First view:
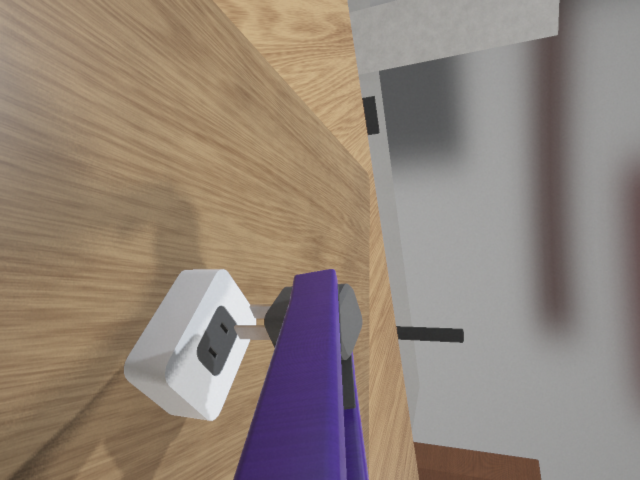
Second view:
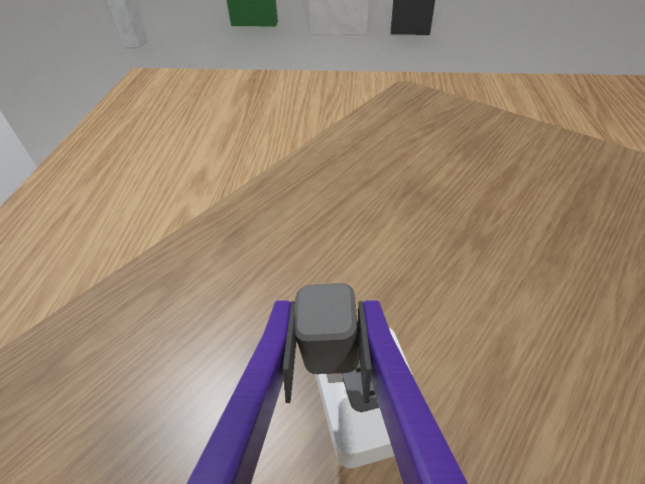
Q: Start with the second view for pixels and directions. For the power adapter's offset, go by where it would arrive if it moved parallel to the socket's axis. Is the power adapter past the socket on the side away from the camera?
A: No
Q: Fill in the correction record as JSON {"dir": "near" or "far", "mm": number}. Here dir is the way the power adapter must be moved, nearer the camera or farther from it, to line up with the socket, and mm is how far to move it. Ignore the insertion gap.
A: {"dir": "far", "mm": 5.1}
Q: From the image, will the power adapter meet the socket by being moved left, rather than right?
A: No
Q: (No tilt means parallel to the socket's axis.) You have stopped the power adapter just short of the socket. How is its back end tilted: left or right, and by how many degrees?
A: Left, 4.3°
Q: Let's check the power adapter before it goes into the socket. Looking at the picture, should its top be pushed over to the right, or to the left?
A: Right
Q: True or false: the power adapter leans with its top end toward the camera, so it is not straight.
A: True
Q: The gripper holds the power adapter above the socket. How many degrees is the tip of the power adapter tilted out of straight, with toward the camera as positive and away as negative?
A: -2.1°
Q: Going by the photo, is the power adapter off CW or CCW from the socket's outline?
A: It's off 14.6° CW.
